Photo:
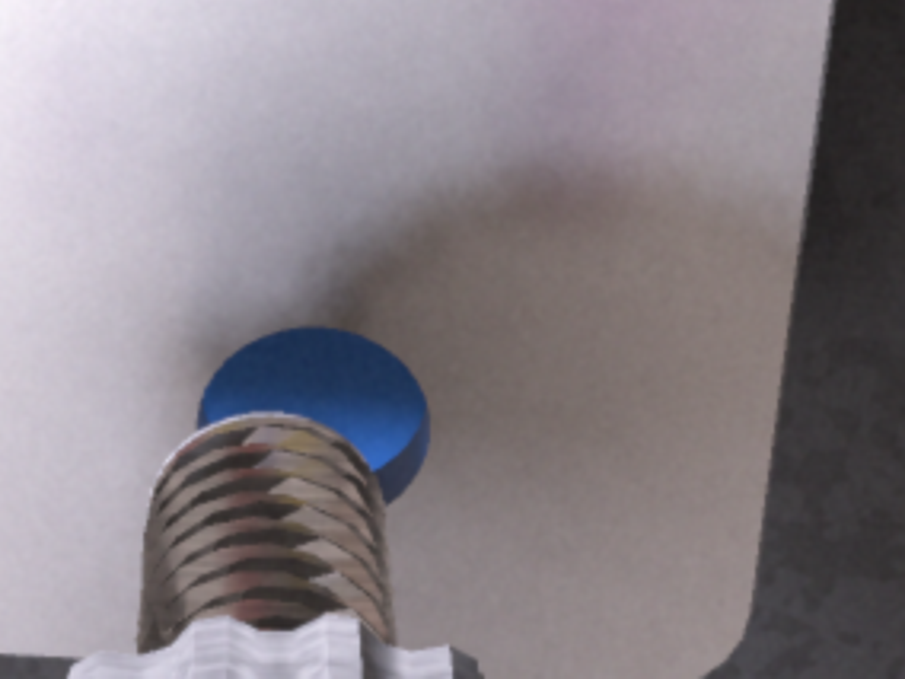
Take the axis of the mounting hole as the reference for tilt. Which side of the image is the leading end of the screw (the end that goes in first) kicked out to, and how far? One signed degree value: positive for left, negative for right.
3°
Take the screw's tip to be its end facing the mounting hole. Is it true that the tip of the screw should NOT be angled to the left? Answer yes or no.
yes
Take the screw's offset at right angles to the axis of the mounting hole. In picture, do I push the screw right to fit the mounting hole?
Yes
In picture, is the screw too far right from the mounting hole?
No
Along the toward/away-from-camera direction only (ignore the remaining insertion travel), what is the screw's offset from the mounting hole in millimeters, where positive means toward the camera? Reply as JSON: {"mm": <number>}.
{"mm": 1.2}
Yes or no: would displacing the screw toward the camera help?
No
